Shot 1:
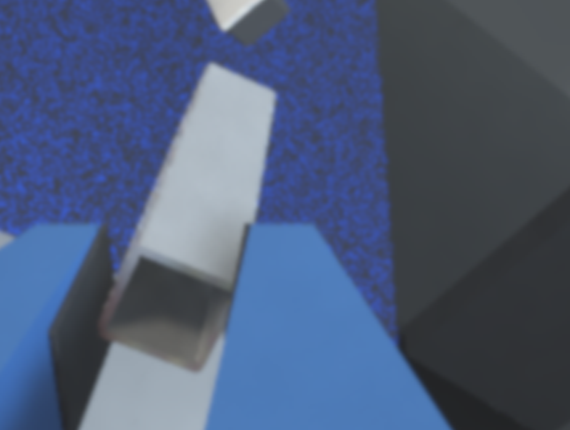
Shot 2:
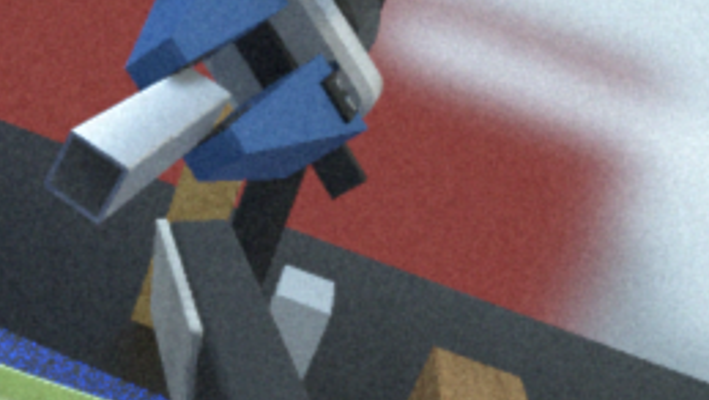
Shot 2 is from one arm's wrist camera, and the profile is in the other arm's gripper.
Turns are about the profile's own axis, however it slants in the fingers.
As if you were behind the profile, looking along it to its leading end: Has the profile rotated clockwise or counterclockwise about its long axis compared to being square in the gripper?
Clockwise
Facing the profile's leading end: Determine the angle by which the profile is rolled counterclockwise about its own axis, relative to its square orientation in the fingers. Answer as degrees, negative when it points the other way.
25.9
